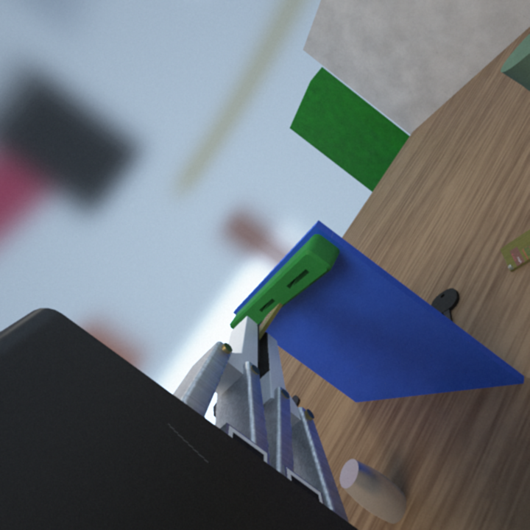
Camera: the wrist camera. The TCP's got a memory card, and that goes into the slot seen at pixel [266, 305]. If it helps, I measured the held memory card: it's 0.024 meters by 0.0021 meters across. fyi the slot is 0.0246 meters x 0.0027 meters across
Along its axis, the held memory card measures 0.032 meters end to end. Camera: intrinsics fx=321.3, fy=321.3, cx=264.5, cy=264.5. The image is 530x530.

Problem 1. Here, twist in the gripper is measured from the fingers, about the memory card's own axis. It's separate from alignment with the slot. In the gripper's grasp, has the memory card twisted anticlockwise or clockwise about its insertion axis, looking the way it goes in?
Anticlockwise
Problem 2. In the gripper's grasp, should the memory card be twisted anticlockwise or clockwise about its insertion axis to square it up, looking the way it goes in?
Clockwise
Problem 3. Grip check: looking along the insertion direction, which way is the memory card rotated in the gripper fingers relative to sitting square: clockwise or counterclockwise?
Counterclockwise
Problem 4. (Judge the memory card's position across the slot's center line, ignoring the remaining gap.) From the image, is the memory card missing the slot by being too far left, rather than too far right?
No
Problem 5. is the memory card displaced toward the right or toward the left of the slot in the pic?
toward the right
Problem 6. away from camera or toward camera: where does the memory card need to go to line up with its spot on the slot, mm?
away from camera, 24 mm
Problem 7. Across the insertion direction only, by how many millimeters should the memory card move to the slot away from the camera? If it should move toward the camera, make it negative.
+24 mm
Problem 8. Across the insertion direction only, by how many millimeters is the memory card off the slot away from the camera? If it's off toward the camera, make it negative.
-24 mm
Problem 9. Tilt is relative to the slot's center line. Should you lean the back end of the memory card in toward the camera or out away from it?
toward
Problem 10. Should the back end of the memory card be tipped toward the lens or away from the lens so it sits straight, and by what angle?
Toward the lens, 3°
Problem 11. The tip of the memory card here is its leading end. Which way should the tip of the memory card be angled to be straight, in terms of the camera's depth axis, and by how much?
Away from the camera, 3°
